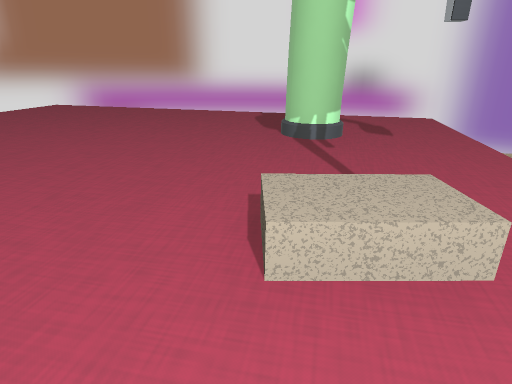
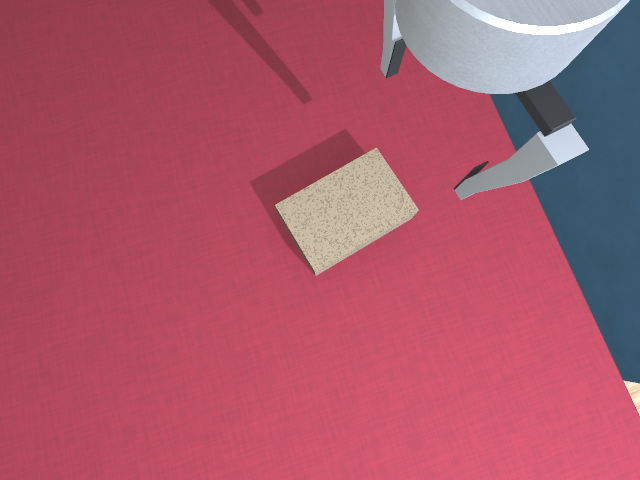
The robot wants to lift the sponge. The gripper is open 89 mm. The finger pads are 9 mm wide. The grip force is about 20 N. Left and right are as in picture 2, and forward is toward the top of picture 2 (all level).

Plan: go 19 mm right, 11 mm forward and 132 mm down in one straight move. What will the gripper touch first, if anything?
The table
